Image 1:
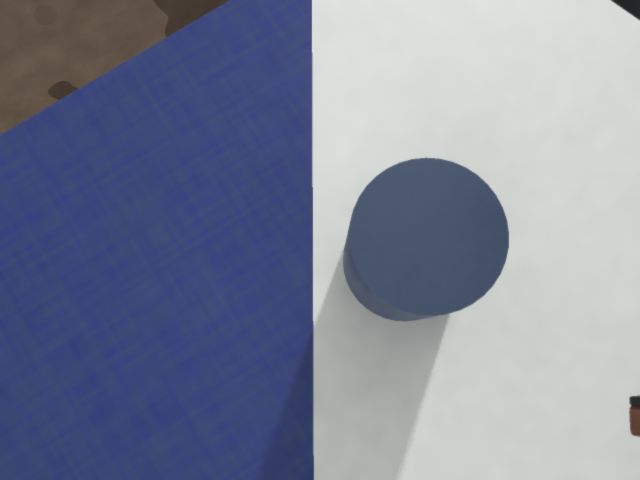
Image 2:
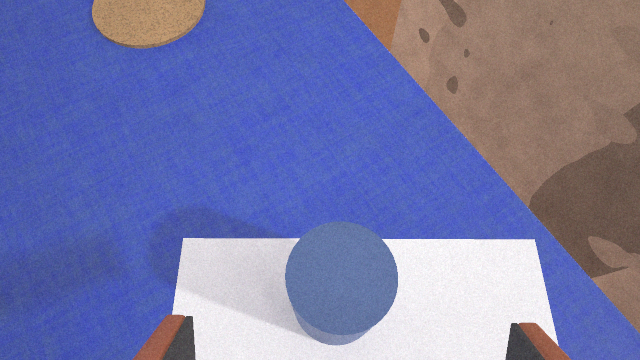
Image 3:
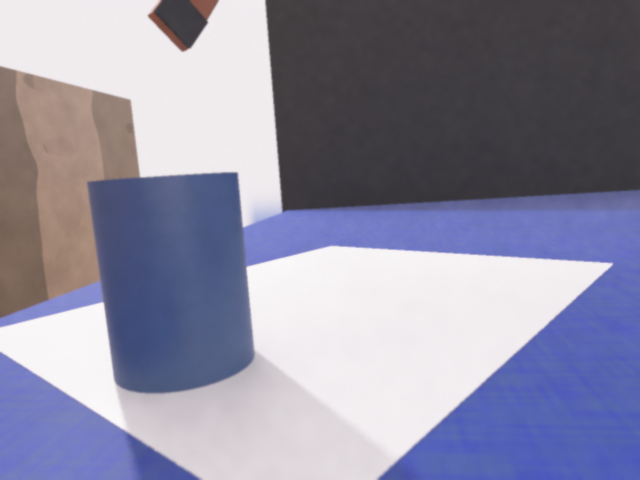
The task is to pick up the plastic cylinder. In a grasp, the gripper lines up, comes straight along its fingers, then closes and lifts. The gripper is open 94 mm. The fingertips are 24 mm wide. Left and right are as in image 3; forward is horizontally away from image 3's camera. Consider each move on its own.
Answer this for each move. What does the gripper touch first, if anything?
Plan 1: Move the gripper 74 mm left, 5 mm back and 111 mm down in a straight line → The plastic cylinder
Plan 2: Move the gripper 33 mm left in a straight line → Nothing
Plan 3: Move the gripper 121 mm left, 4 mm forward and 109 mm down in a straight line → The plastic cylinder
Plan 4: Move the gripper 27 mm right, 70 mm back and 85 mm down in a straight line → The plastic cylinder
